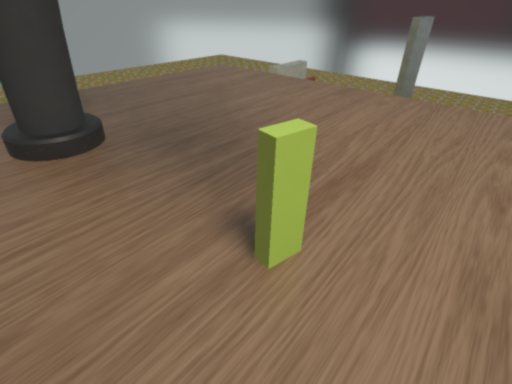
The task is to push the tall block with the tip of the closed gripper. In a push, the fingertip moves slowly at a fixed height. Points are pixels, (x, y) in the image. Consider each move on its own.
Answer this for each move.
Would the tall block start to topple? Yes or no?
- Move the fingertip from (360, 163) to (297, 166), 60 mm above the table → Yes
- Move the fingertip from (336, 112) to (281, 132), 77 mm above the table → Yes
